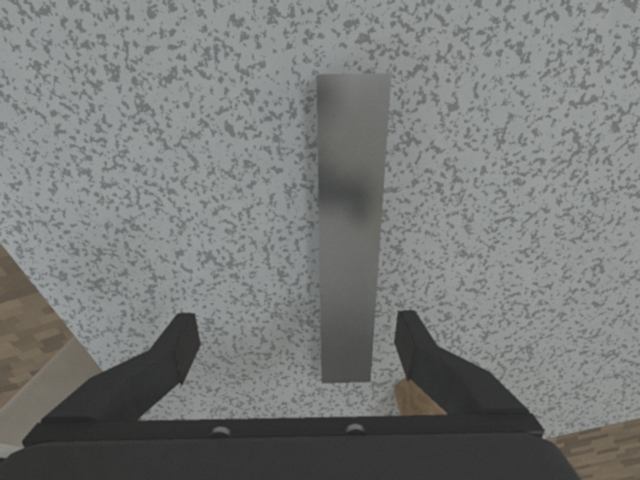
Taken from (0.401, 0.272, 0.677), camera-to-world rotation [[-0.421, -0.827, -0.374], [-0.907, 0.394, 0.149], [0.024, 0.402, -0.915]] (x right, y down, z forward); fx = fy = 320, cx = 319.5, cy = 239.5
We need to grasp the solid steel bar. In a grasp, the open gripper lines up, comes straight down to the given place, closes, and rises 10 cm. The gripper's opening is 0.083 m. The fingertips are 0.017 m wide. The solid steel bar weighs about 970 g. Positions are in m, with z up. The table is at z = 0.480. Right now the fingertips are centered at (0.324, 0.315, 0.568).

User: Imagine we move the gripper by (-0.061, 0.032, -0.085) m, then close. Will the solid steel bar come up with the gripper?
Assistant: No
